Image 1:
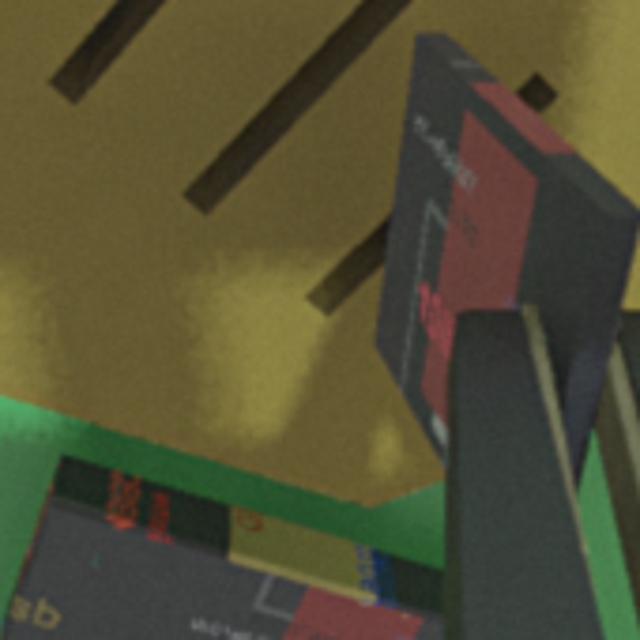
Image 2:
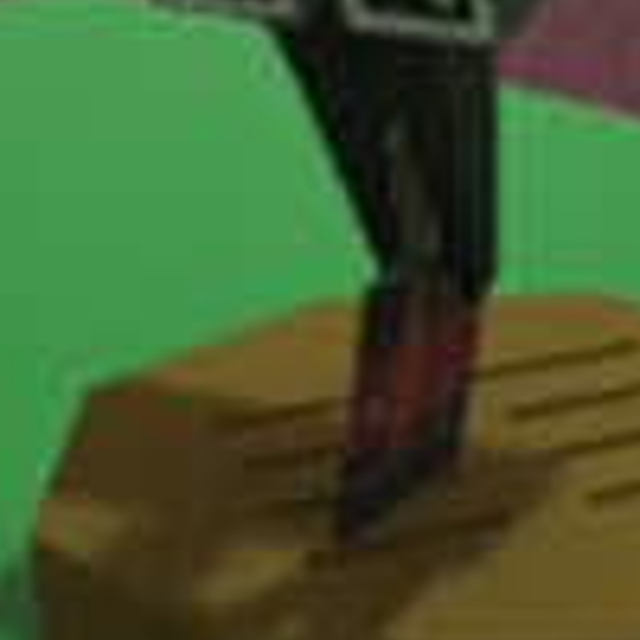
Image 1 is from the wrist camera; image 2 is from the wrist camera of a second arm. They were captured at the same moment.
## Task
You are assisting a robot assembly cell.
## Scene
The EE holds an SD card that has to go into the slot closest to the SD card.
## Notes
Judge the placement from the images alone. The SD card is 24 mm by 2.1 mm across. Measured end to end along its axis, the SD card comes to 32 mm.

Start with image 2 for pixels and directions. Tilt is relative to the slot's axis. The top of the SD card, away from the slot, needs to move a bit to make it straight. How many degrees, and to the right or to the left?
9° to the left

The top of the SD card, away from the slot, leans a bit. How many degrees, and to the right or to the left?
9° to the right

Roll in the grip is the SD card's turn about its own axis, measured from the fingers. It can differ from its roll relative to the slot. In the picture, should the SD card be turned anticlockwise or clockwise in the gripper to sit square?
anticlockwise

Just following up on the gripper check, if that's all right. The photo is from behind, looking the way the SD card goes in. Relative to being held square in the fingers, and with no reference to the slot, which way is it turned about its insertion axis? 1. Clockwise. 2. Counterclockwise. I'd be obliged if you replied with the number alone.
1

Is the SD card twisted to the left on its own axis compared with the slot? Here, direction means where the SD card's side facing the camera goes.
no

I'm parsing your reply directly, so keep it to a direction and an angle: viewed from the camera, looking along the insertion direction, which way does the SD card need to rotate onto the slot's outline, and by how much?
clockwise 38°

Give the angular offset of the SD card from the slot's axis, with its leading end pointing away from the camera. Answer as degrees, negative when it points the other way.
6

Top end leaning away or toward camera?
toward

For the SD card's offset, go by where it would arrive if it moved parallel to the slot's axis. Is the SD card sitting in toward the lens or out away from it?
out

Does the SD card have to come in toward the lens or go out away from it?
in
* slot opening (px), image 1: (426, 200)
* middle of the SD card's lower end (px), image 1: (406, 196)
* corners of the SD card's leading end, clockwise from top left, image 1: (415, 30), (444, 31), (398, 342), (372, 342)
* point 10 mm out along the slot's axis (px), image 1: (441, 253)
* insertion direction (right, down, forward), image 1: [0.00, -0.51, 0.86]
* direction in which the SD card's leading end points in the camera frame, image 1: [-0.20, -0.51, 0.84]
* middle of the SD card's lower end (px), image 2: (397, 498)
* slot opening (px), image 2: (407, 539)
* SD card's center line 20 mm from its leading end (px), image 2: (419, 346)
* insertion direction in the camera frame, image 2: [0.00, 0.90, 0.43]
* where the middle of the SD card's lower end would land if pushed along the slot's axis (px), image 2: (399, 529)
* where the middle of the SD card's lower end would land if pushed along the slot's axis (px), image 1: (401, 176)
